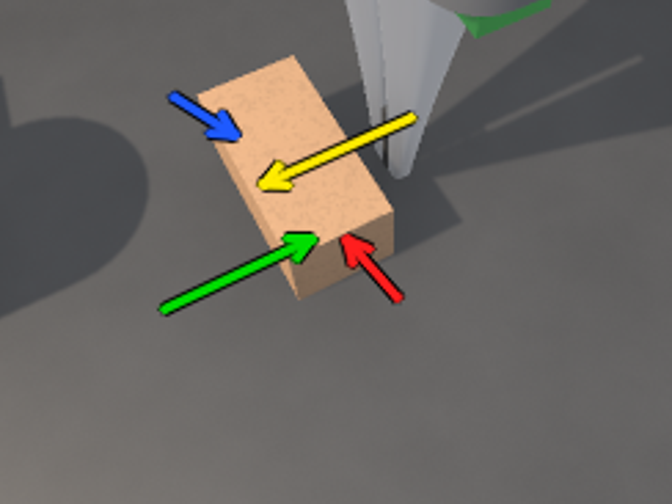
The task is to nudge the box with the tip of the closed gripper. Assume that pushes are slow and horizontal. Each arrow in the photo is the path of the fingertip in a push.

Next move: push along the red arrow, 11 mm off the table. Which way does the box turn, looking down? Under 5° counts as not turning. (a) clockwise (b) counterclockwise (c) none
c
